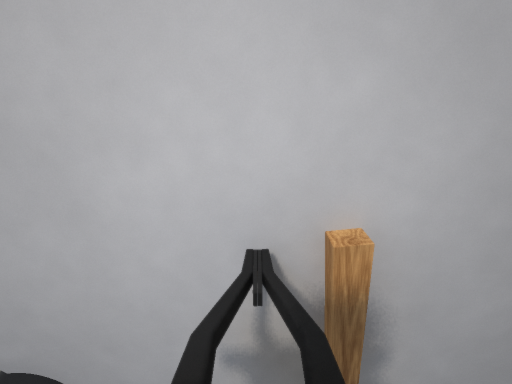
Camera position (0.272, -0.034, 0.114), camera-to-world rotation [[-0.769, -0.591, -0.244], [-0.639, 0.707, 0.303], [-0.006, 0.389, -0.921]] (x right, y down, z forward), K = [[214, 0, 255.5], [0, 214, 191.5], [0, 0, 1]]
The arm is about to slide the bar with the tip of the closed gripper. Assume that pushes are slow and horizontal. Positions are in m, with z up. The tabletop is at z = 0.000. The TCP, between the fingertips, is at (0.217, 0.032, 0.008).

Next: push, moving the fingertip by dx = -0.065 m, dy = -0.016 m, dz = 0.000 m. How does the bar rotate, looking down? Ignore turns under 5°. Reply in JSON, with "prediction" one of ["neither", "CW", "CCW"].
{"prediction": "CW"}

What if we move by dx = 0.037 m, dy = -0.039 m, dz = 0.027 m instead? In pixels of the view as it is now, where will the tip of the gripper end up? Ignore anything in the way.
(249, 192)

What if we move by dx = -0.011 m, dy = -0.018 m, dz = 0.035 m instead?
(302, 294)
